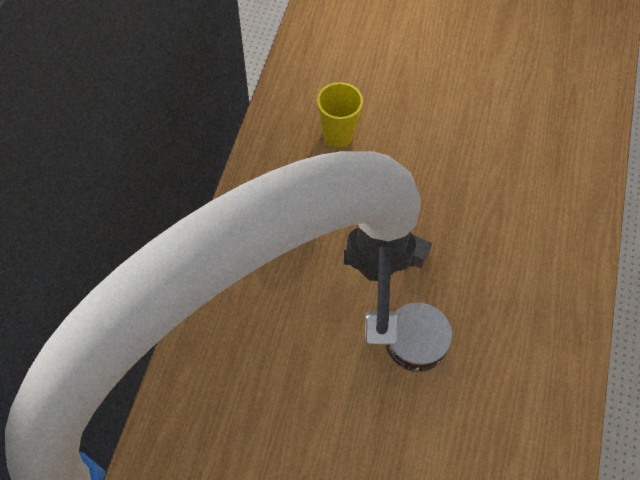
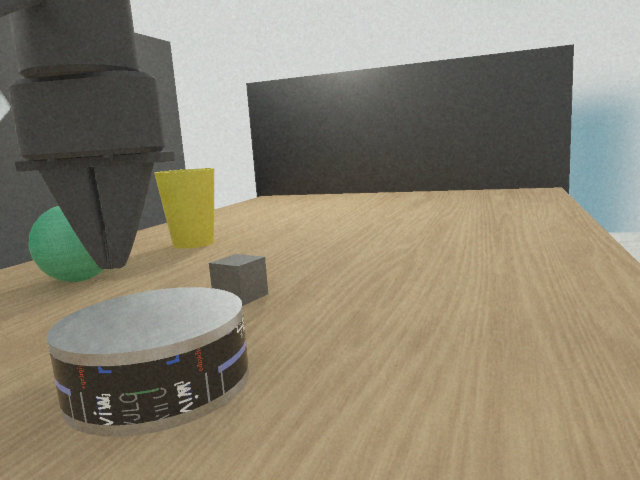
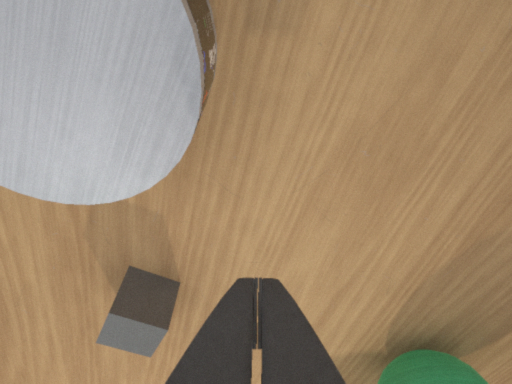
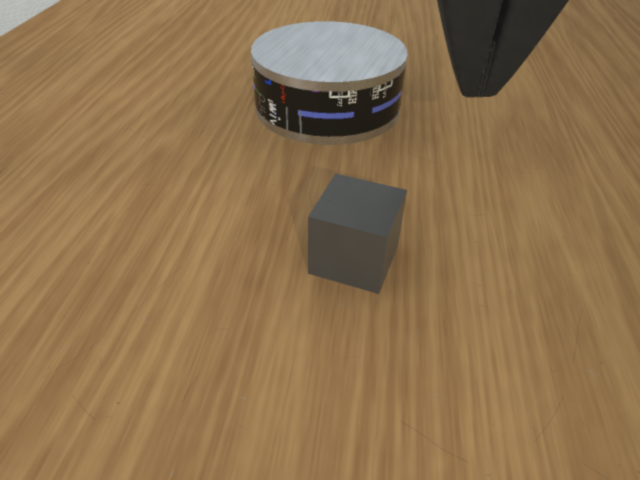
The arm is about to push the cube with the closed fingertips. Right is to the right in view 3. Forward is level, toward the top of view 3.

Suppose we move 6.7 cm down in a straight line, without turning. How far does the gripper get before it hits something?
About 4.2 cm
